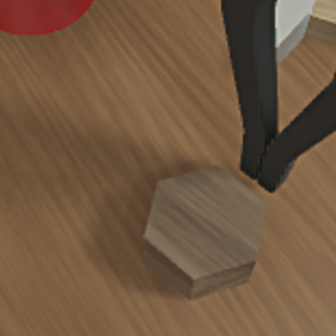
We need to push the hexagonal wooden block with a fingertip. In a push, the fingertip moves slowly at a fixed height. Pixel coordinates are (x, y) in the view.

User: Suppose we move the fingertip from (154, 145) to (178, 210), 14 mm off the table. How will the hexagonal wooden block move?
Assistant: It slides, and turns counterclockwise by about 15° (seen from above).
